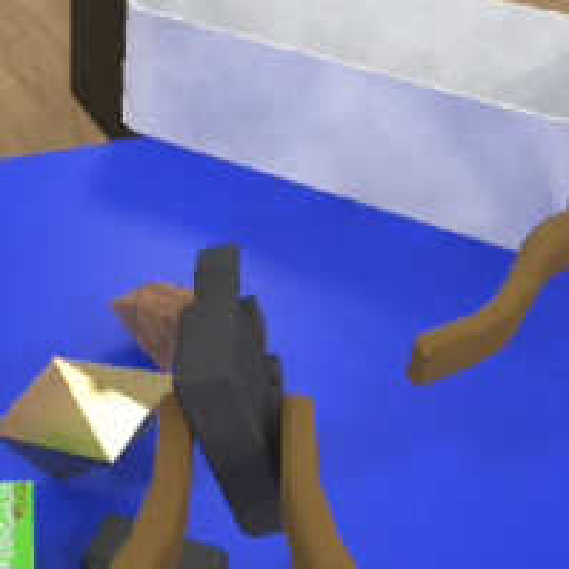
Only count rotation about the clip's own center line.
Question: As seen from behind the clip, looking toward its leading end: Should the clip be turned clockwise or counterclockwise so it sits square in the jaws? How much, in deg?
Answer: Clockwise, 17.7°

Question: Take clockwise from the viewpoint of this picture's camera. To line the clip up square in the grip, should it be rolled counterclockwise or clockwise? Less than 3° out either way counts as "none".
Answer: Clockwise

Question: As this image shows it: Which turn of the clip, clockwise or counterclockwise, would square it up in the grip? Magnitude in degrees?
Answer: Clockwise, 17.7°

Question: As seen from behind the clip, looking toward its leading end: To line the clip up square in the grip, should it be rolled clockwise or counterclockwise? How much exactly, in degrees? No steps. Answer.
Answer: Clockwise, 17.7°
